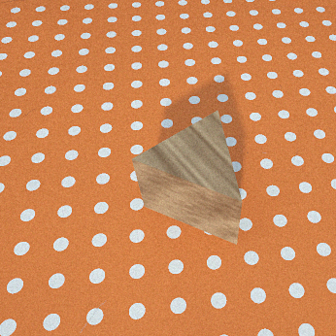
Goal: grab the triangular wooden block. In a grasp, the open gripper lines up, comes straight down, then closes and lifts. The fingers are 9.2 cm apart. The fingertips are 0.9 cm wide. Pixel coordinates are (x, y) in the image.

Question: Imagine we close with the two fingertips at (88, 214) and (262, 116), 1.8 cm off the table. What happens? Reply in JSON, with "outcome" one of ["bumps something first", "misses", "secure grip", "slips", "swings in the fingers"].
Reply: {"outcome": "secure grip"}
